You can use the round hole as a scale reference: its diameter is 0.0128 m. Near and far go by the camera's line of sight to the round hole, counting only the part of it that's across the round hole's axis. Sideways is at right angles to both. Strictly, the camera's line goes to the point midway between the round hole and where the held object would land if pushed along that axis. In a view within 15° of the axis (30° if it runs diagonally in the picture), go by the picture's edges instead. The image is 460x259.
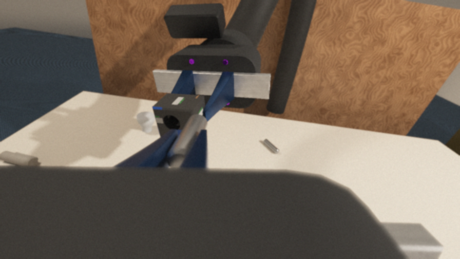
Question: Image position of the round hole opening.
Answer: (171, 123)
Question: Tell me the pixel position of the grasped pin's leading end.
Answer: (198, 122)
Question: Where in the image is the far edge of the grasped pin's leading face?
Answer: (194, 127)
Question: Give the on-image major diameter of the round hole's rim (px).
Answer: 19 px
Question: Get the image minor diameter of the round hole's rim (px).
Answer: 14 px
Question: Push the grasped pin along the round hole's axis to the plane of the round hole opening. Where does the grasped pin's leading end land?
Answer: (202, 115)
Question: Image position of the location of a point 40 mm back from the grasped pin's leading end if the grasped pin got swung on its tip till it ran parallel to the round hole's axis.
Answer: (168, 168)
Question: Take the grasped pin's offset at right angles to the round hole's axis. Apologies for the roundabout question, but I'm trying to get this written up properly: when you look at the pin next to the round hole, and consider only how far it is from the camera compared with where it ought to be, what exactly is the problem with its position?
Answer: It's too close to the camera
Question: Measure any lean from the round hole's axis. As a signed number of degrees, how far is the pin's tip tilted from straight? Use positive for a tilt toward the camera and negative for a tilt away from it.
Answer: -15°
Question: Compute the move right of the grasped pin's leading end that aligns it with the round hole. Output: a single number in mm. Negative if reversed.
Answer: -13.4
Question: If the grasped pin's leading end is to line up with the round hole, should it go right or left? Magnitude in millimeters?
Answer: left, 13.4 mm
